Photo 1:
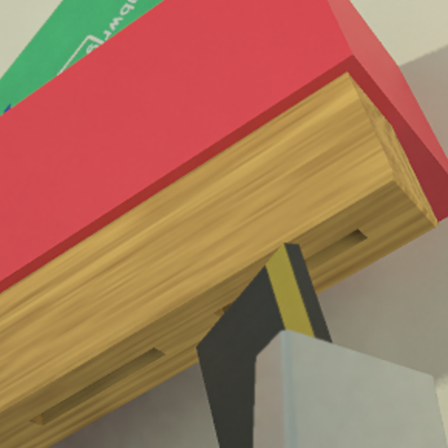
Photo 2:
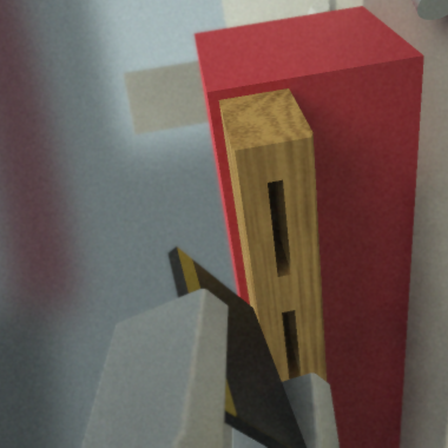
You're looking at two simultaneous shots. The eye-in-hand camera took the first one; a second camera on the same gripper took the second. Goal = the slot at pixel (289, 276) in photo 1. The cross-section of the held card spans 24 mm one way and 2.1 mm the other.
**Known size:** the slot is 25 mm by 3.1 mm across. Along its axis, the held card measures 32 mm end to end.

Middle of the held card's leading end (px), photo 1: (243, 297)
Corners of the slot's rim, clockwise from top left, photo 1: (213, 312), (357, 228), (367, 238), (225, 320)
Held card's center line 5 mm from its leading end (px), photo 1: (253, 334)
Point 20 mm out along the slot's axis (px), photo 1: (327, 403)
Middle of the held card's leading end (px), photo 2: (212, 281)
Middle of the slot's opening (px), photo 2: (280, 231)
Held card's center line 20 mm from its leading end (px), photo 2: (240, 368)
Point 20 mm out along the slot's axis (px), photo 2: (303, 302)
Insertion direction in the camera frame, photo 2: [-0.14, -0.51, 0.85]
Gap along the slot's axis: 10 mm
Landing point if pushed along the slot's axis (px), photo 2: (207, 246)
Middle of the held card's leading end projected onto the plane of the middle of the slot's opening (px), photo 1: (227, 232)
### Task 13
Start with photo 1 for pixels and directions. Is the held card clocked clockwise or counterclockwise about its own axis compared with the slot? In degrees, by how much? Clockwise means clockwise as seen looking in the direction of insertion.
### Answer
30° counterclockwise
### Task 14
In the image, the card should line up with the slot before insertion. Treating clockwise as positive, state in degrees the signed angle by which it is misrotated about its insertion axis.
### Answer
-30°
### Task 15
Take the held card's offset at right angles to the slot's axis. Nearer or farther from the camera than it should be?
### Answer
nearer
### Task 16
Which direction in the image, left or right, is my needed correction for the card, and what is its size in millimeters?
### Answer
Right, 7 mm
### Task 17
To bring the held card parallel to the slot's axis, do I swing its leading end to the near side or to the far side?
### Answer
Far side
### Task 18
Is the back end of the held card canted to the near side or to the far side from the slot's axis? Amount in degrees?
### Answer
7° to the far side
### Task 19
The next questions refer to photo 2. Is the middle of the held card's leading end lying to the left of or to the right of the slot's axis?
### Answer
Left
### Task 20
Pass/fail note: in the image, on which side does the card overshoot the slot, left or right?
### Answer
Left
